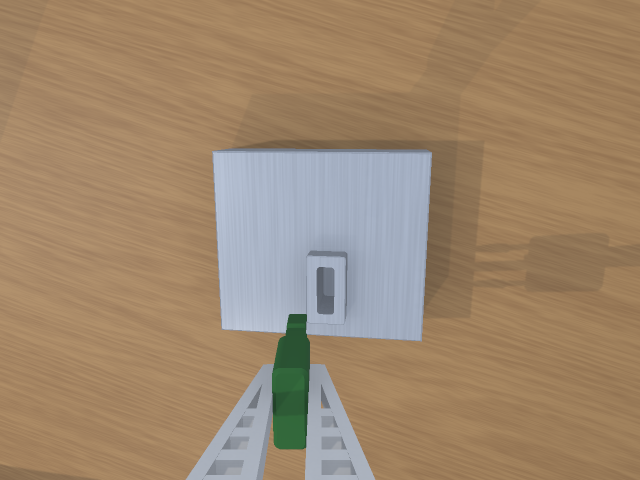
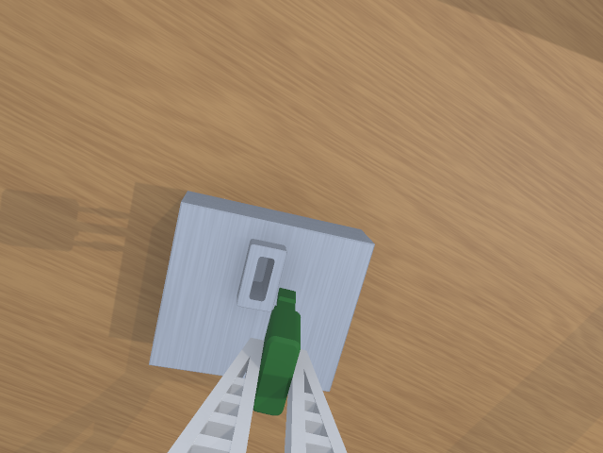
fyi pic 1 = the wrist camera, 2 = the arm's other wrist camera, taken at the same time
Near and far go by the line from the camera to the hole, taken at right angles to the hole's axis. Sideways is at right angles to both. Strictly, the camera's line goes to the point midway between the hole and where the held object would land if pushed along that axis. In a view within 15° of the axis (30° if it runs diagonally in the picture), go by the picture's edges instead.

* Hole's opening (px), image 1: (325, 291)
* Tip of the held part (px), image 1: (298, 338)
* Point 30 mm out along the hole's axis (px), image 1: (314, 320)
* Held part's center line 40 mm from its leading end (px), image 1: (290, 407)
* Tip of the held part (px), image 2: (281, 311)
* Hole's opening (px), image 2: (261, 279)
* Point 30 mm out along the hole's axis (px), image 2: (265, 310)
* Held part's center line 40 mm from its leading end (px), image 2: (275, 374)
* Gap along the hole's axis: 36.8 mm
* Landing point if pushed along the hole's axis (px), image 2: (274, 273)
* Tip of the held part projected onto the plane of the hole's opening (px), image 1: (314, 299)

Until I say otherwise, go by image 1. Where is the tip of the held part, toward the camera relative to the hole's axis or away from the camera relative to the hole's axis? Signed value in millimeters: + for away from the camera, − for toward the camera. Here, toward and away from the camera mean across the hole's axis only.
+5.2

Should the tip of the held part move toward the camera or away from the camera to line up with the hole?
Toward

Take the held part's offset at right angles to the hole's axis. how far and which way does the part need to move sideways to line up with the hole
3.1 mm right

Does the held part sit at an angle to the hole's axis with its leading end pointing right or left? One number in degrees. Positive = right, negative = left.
-7

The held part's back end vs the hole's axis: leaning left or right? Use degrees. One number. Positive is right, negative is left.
+7

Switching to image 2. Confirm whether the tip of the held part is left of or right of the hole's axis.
Right

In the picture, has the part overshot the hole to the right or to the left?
It has overshot to the right.

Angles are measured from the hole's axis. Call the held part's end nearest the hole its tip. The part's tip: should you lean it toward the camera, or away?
toward

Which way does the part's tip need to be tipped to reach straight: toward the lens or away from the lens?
Toward the lens, by 3°.
